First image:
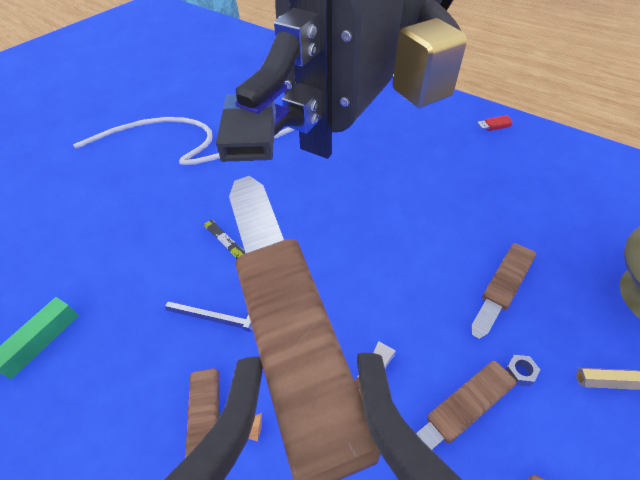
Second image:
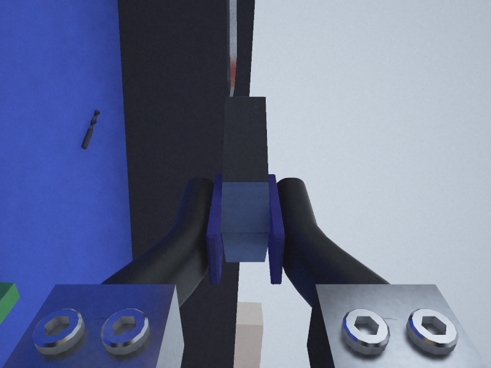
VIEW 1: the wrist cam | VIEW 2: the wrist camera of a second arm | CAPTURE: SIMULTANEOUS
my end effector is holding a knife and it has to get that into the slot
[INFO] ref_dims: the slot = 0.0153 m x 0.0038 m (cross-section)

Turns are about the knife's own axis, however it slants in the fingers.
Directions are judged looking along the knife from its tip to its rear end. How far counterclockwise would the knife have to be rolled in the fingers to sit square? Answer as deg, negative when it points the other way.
6
